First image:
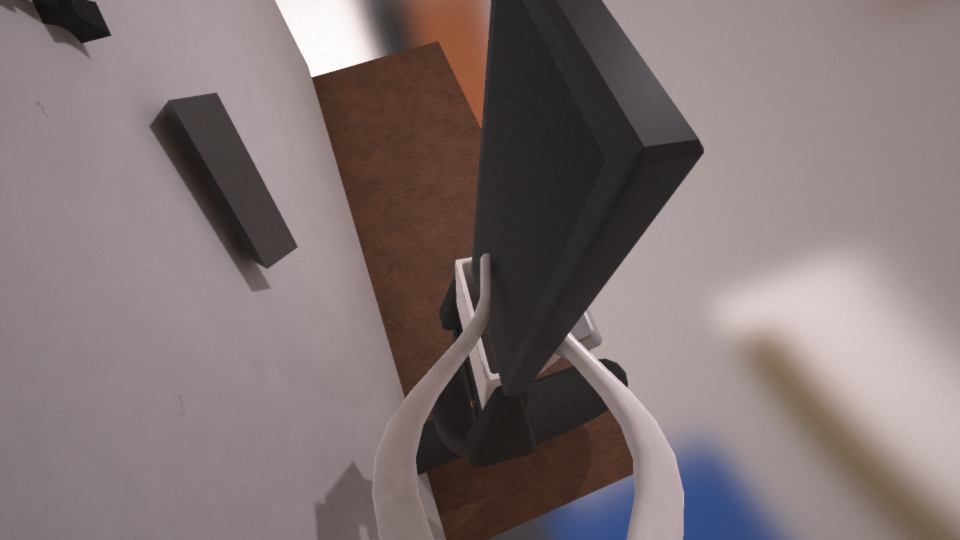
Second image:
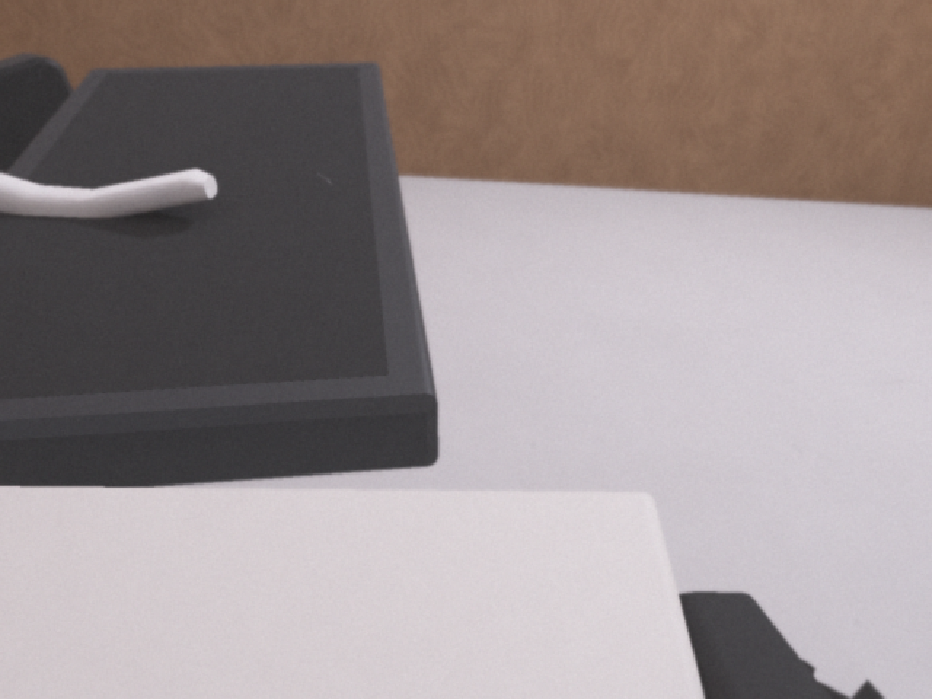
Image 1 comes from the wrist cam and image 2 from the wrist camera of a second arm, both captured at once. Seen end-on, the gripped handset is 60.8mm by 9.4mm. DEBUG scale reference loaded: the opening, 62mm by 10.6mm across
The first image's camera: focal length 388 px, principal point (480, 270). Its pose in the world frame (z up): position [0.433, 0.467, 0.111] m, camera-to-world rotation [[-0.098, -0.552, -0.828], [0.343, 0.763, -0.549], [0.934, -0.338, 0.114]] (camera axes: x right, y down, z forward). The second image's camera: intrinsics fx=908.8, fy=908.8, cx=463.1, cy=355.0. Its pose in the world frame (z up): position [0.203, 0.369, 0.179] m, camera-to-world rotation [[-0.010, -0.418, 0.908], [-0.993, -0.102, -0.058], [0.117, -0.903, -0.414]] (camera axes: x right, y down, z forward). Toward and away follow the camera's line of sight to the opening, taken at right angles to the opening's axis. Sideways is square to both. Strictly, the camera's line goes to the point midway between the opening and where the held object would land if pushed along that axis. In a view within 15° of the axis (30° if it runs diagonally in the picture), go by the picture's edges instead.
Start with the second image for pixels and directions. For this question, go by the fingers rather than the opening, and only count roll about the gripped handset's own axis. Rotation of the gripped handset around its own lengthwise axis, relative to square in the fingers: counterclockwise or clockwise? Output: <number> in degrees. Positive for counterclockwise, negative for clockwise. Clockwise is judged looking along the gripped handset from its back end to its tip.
13
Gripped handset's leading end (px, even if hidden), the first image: (496, 324)
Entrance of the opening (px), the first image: (485, 311)
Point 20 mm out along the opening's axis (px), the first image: (487, 288)
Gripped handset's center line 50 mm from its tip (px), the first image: (510, 268)
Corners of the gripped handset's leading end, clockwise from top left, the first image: (473, 268), (487, 266), (522, 389), (506, 393)
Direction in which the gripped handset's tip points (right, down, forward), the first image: [-0.06, 0.49, 0.87]
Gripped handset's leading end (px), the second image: (128, 460)
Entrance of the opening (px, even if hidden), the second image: (251, 558)
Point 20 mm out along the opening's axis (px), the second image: (289, 420)
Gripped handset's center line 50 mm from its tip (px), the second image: (193, 241)
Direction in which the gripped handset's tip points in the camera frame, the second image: [0.12, 0.53, -0.84]
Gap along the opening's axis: 12.1 mm
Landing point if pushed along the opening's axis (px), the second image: (83, 549)
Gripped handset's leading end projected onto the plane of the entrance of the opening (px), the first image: (494, 337)
